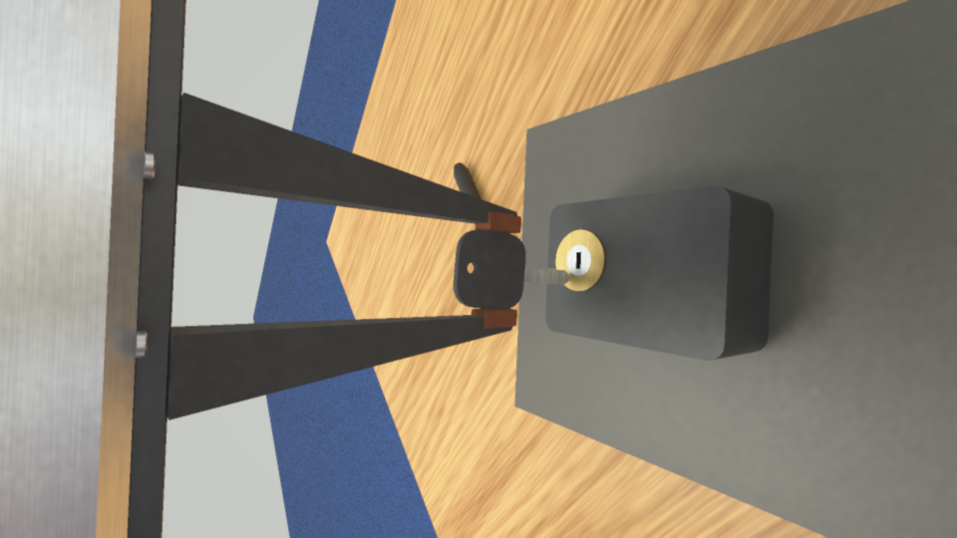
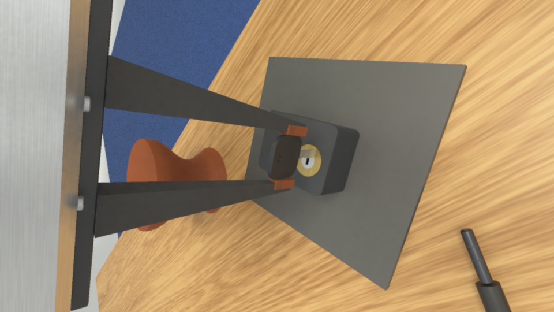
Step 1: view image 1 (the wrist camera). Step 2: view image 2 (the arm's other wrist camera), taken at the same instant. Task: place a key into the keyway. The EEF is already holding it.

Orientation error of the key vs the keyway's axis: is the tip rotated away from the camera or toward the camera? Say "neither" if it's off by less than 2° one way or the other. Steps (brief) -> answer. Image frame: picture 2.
If it were straight, the key would be seen about 36° from end-on
It's seen about 29° from end-on
Its rear end leans 36 - 29 = 7° toward the camera, so its tip points away from the camera
=> away
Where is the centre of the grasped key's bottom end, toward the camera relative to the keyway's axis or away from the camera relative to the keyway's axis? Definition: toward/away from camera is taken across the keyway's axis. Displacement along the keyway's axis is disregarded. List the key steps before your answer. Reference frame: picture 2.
Picture 2: tip at (314, 153), keyway at (307, 160)
Picture 1: tip at (568, 277), keyway at (578, 260)
Let g be the gap along the axis, d the offset away from picture 2's camera, and s the offset downward in picture 2
s ≈ -5.5 mm
In picture 2 it looks -4.8 mm out along the axis: 0.61 g + 0.79 d + 0.02 s = -4.8
In picture 1 it looks 3.3 mm out along the axis: 0.65 g - 0.72 d + 0.25 s = 3.3
Solving: g = 0.3 mm, d = -6.2 mm
=> toward
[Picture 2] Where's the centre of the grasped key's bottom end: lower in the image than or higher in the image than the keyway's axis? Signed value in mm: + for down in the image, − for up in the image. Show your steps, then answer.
Tip at (314, 153), keyway at (307, 160)
Gap along the axis ≈ 0.3 mm
Pushed straight in, it lands at (314, 153)
Its miss has a component of 7.4 px up in the image
Scale that way ≈ 1.35 px/mm
Offset = 7.4 / 1.35 = 5.5 mm
=> -5.5
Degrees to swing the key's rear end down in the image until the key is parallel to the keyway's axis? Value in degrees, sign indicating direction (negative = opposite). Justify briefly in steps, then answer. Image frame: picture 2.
Tip at (314, 153)
50 mm back along its center line: (271, 158)
If it were straight, that would be at (263, 151)
The difference has a component of 7.3 px down in the image
At about 1.72 px/mm, that's 7.3 / 1.72 = 4.2 mm
Its rear end leans asin(4.2 / 50) = 5° that way, so its tip points up in the image
=> -5
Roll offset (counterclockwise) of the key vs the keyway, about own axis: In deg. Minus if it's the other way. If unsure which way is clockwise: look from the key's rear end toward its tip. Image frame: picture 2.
0
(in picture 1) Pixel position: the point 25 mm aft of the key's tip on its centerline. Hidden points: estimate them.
(516, 272)
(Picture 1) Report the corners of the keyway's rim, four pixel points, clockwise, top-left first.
(576, 252), (581, 251), (580, 268), (575, 268)
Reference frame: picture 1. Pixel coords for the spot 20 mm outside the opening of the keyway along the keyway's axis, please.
(542, 257)
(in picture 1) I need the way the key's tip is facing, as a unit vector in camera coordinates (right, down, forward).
[0.87, 0.09, 0.48]
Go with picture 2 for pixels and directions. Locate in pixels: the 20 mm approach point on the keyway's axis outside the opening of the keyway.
(289, 160)
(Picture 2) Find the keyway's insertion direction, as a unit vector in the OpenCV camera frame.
[0.70, 0.01, 0.71]
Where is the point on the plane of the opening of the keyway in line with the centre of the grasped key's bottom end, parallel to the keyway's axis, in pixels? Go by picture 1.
(569, 277)
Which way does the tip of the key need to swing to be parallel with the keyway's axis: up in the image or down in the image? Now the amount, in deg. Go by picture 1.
up, 3°
